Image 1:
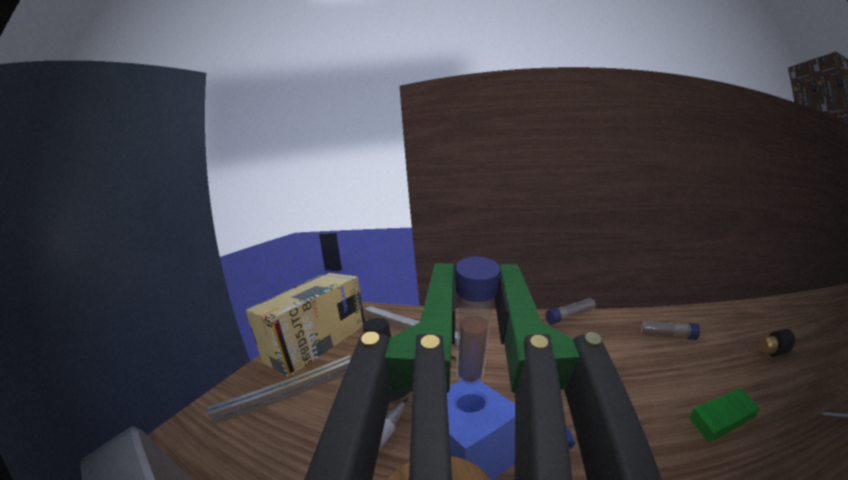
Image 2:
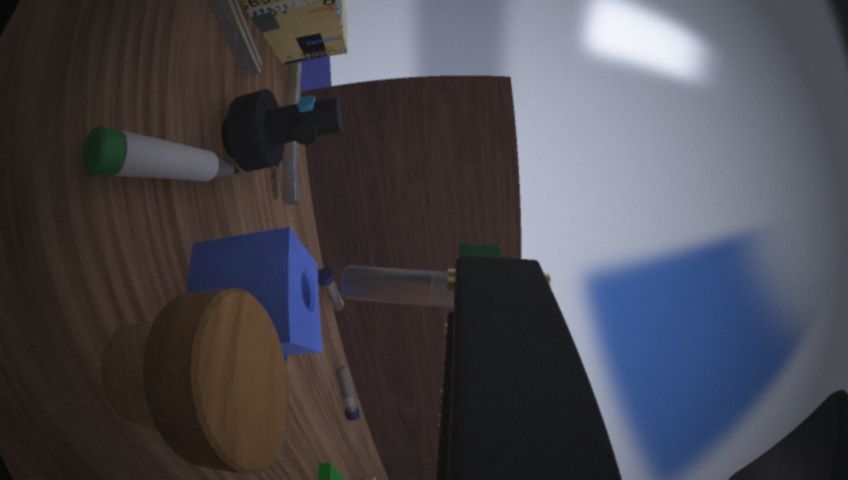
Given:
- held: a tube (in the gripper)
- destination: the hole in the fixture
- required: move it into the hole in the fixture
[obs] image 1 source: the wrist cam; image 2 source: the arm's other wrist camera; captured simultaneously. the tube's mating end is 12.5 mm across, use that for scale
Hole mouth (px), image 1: [470, 400]
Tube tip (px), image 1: [469, 374]
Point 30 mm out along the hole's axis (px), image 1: [469, 350]
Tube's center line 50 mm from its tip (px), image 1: [476, 287]
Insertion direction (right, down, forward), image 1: [0.08, 0.97, 0.22]
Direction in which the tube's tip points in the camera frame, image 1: [0.02, 0.89, 0.46]
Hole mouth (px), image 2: [308, 290]
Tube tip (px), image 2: [345, 281]
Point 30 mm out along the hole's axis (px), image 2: [386, 280]
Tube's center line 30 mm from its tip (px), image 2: [425, 287]
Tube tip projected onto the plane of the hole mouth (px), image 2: [309, 286]
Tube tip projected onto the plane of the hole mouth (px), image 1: [470, 397]

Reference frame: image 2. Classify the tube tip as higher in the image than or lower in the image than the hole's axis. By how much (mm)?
Higher, 1.4 mm

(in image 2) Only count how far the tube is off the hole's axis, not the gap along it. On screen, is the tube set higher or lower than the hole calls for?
higher

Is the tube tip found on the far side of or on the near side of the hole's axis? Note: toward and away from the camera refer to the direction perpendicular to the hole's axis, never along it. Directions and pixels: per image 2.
Far side

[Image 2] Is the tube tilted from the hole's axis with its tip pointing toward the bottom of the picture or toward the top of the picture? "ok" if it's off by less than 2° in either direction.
Up

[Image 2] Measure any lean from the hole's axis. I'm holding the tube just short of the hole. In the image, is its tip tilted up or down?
Up

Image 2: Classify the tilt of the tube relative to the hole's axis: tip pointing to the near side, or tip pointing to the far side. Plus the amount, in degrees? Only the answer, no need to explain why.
Far side, 10°

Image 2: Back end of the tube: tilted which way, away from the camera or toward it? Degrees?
Toward the camera, 10°

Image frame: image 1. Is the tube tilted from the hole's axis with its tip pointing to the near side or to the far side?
Far side

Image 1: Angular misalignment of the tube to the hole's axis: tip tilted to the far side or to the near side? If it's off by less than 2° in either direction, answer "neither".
Far side
